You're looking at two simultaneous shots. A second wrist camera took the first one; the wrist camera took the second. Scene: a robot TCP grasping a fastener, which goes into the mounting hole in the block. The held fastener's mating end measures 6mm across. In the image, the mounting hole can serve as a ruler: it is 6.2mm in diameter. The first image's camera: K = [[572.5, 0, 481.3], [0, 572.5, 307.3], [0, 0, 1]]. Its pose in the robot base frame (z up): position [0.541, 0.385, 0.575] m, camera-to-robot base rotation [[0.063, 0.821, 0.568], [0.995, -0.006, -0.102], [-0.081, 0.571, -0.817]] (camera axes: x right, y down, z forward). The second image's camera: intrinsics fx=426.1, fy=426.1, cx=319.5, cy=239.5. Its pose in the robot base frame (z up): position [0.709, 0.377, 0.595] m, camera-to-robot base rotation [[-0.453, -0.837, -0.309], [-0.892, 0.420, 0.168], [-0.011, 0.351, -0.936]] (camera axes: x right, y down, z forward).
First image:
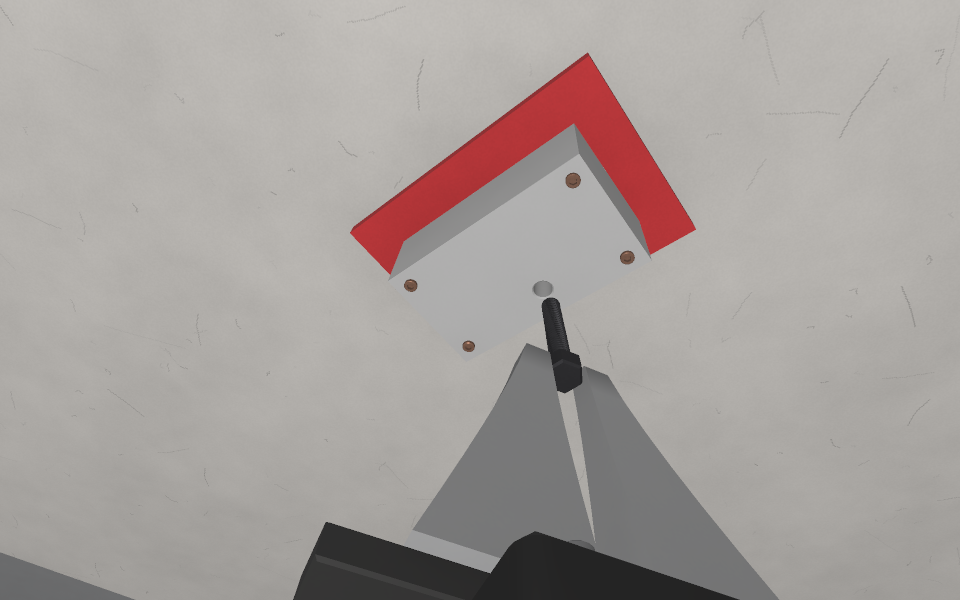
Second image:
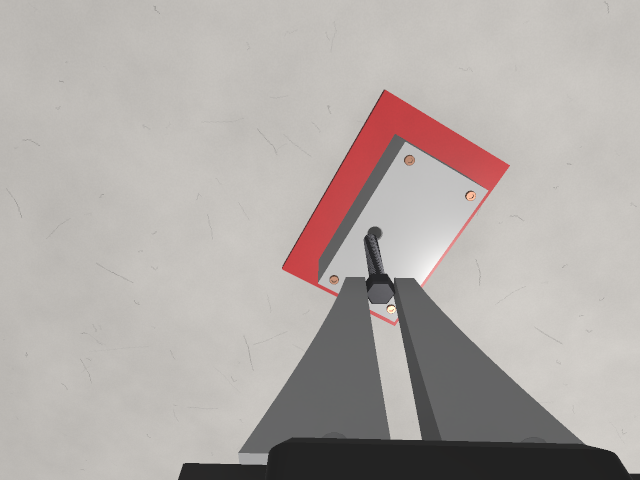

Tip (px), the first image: x=550, y=305
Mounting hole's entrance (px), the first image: x=543, y=290
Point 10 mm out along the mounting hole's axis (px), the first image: x=543, y=307
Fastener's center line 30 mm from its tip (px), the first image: x=560, y=357
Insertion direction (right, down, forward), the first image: [0.08, -0.57, 0.82]
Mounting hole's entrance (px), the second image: x=374, y=233
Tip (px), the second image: x=370, y=239
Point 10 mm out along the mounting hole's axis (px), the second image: x=377, y=241
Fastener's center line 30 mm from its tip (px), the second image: x=377, y=278
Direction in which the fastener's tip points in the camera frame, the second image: [0.02, -0.47, 0.88]
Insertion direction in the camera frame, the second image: [0.01, -0.35, 0.94]
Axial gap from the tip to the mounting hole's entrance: 7.2 mm
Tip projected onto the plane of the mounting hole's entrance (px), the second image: x=368, y=233
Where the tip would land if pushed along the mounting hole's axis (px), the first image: x=550, y=292

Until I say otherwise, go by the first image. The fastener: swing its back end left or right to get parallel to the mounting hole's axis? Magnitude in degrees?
Left, 4.0°

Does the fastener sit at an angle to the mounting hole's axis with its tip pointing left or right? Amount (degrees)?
Left, 4.0°

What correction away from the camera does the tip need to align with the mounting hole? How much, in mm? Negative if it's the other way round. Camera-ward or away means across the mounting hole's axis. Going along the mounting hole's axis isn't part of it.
-1.1

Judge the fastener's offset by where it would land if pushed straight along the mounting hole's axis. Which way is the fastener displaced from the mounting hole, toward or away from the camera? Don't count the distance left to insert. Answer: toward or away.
away

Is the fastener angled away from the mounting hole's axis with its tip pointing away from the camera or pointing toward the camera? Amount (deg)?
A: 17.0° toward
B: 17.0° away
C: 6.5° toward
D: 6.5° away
D
